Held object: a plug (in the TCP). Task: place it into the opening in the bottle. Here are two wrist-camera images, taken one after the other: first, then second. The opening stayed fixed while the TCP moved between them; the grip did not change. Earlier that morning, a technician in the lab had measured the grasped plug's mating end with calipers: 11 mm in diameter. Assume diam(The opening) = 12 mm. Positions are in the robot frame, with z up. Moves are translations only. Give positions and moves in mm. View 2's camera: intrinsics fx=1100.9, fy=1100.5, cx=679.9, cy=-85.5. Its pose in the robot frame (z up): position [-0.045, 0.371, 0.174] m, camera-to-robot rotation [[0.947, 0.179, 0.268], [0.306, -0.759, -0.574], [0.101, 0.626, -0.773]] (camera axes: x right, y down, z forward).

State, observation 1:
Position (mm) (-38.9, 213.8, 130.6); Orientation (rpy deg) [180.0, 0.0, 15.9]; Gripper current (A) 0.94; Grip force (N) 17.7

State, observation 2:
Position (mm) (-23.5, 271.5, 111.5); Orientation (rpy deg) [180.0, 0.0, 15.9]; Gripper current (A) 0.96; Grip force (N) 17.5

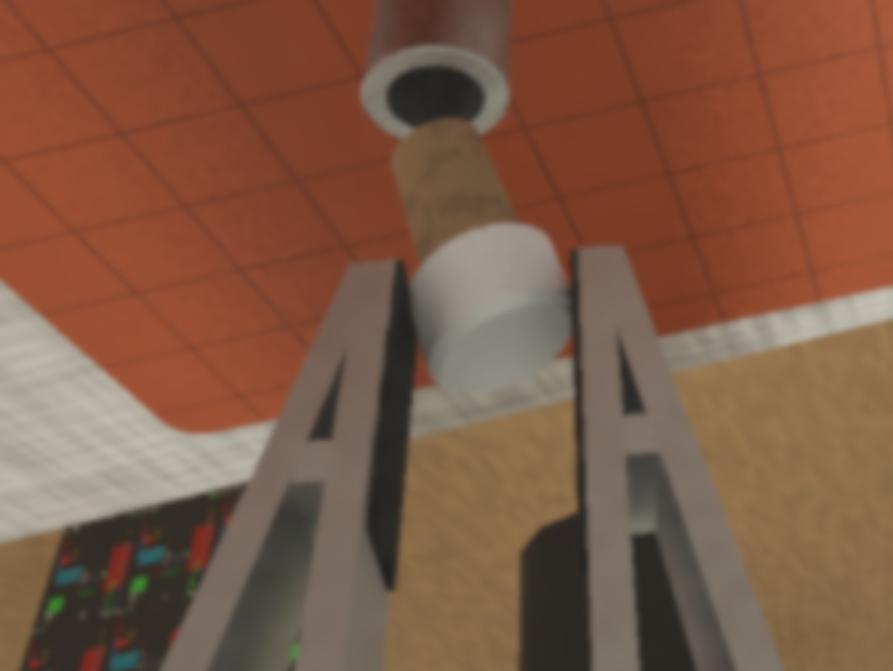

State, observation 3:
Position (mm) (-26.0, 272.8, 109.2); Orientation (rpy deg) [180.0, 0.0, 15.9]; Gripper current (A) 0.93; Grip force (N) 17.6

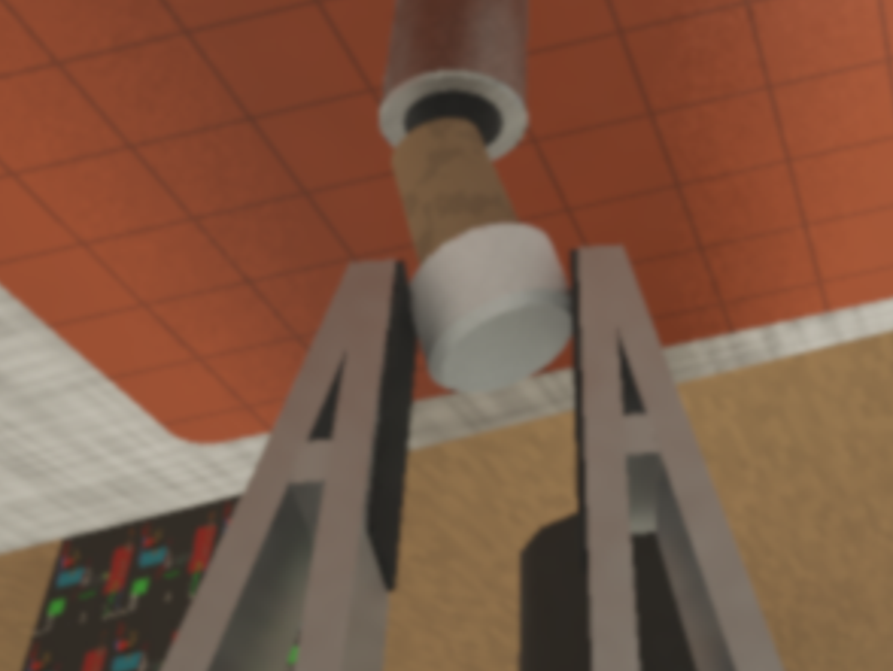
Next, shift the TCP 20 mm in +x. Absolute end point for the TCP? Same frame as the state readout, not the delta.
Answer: (-6.0, 272.8, 109.2)
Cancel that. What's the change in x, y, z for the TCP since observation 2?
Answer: (-2.5, 1.3, -2.3)
